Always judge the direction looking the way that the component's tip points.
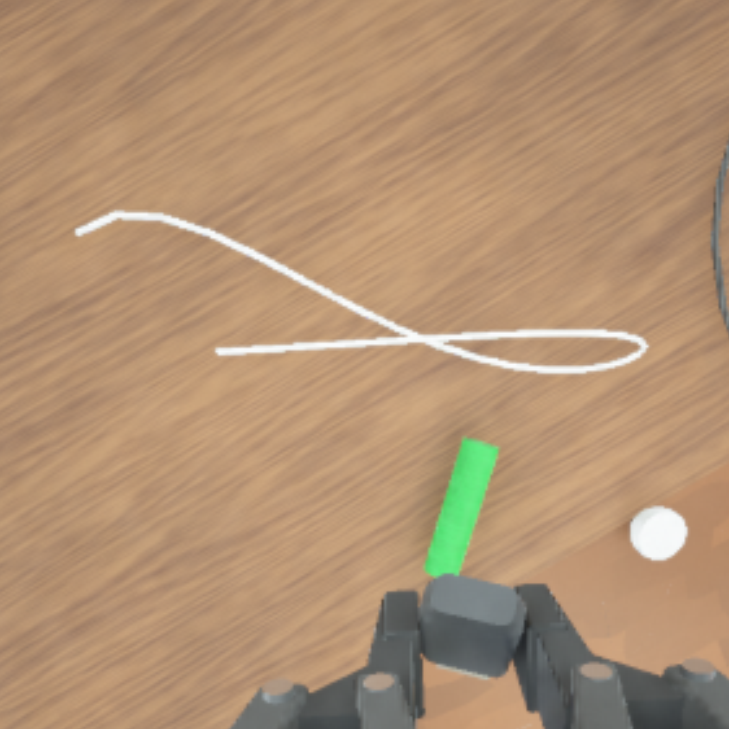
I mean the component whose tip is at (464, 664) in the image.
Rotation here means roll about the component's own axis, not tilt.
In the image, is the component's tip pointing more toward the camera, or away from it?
Away
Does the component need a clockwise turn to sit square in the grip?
No
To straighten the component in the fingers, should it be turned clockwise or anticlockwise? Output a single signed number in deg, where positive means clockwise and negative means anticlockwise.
-17.1
